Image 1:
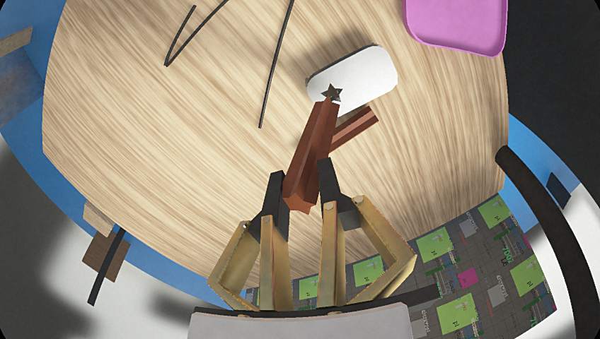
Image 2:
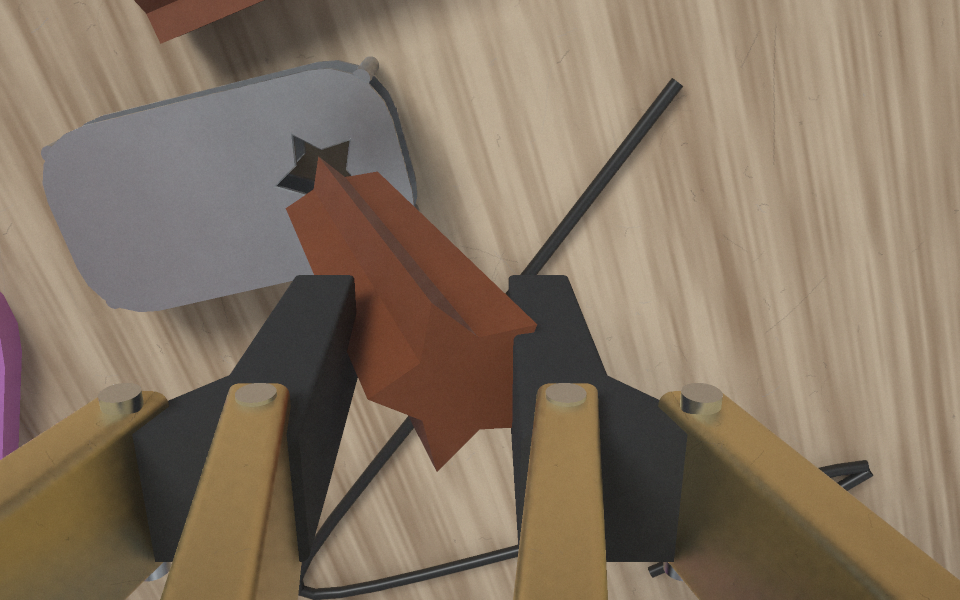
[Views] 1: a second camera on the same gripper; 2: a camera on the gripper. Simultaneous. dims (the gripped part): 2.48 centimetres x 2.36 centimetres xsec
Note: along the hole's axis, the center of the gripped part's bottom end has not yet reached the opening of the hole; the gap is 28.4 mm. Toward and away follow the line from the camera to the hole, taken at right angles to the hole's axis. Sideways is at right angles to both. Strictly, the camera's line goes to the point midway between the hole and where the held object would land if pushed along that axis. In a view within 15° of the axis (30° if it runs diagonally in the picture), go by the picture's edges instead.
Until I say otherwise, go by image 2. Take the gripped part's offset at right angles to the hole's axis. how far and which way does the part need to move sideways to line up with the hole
7.5 mm left
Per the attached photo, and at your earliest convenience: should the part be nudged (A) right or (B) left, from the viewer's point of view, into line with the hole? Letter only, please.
B
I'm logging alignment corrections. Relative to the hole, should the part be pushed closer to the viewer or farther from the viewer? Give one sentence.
It should be pushed farther from the viewer.
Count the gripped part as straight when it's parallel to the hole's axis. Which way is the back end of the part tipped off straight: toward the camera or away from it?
The back end is tipped toward the camera.
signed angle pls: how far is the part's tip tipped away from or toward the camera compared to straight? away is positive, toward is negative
+13°
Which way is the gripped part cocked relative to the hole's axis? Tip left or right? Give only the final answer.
Left
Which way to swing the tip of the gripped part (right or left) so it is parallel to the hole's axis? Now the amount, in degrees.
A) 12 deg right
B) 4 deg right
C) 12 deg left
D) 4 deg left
A
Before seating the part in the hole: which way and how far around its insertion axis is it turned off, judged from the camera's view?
clockwise 13°
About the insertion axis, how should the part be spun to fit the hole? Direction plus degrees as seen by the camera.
CCW 13°
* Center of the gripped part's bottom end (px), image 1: [327, 106]
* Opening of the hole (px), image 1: [332, 94]
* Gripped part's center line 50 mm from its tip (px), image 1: [317, 137]
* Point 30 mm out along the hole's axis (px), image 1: [336, 104]
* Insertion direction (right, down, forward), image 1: [0.01, -0.63, 0.77]
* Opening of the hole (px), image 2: [320, 176]
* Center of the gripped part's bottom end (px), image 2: [337, 204]
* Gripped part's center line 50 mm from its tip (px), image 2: [374, 256]
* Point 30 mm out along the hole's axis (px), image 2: [301, 208]
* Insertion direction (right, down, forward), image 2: [0.00, -0.40, 0.92]
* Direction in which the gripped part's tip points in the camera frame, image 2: [-0.29, -0.31, 0.91]
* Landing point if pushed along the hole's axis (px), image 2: [352, 174]
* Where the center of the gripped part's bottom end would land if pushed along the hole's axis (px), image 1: [324, 96]
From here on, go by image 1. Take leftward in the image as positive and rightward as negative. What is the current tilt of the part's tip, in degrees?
-17°
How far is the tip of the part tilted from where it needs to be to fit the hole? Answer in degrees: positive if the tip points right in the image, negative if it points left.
+17°
